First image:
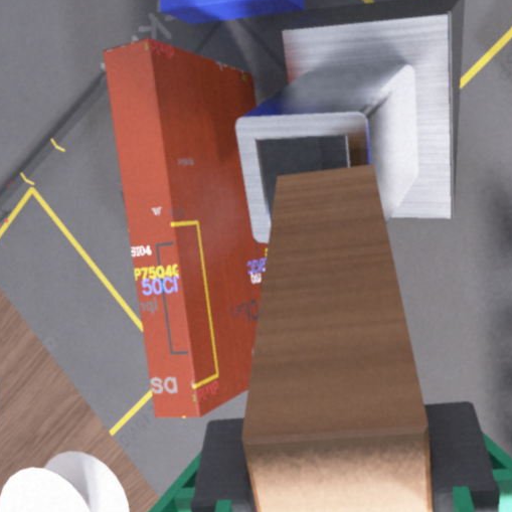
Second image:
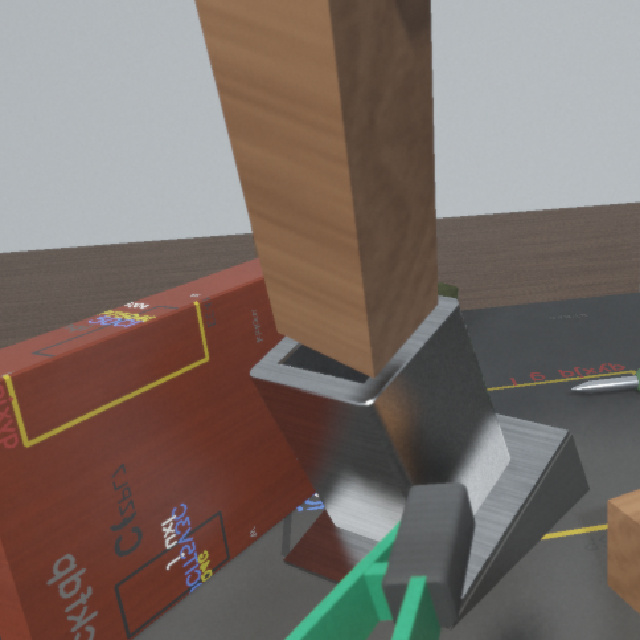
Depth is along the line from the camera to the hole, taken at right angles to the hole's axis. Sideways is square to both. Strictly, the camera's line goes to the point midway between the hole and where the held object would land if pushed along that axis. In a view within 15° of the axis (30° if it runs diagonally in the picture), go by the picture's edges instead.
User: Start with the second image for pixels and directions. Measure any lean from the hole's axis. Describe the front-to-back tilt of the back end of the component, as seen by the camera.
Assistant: Leaning toward the camera
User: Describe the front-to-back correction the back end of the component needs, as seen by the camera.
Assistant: Leaning away from the camera
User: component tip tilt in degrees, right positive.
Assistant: -11
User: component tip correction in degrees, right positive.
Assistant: 11
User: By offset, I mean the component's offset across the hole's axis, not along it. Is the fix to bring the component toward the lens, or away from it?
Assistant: Away from the lens, 11 mm.
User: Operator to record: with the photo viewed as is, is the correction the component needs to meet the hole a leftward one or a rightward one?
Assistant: Leftward
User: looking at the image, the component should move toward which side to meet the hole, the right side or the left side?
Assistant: the left side
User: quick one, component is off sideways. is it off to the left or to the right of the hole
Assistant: to the right
